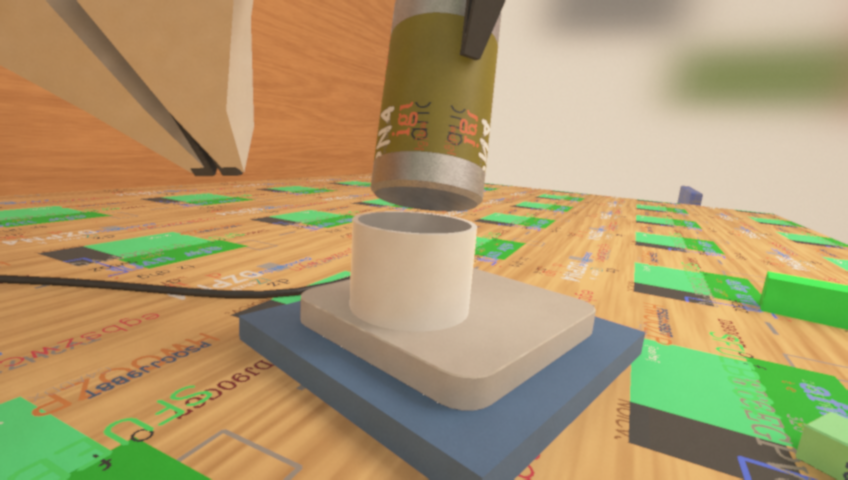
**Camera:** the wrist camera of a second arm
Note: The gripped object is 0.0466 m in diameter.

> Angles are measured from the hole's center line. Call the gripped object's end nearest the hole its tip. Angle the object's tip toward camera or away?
away
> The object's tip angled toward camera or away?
toward
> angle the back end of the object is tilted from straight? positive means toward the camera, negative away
-20°
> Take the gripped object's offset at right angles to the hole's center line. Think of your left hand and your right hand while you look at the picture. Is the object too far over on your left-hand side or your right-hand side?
It's too far over on the right-hand side.
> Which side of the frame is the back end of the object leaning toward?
Right
